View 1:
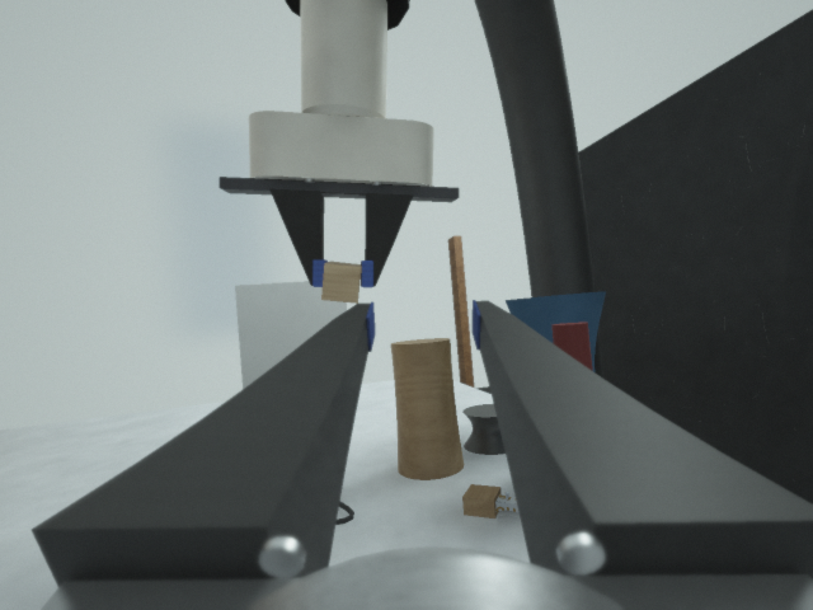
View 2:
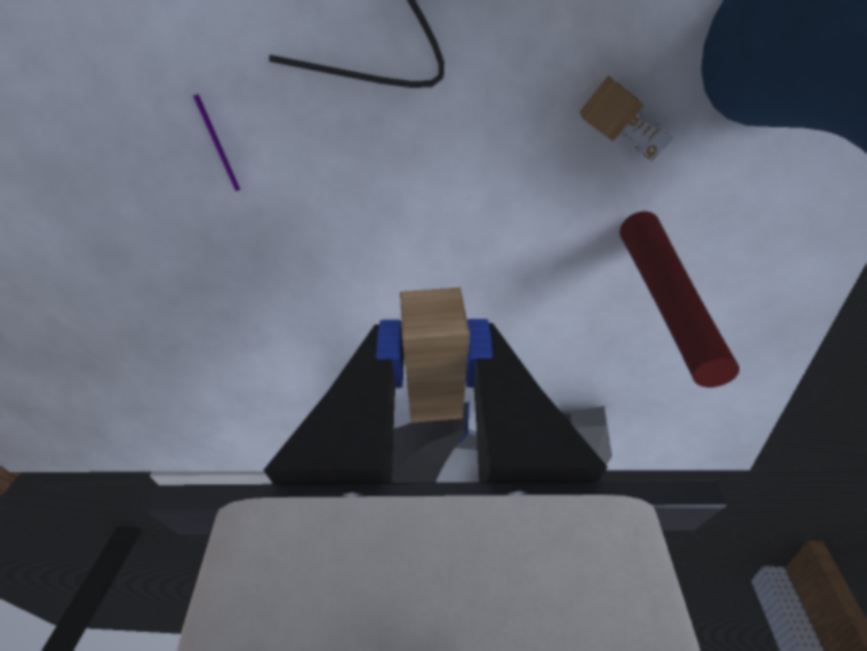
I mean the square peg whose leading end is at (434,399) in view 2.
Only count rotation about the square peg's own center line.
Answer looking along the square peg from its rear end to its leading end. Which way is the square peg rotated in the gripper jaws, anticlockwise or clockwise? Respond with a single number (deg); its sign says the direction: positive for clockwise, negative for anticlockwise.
-5

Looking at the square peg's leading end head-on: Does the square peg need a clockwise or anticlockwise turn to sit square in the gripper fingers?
anticlockwise

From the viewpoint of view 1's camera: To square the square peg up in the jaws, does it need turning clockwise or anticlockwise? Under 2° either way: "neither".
anticlockwise

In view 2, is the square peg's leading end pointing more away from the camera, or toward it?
away
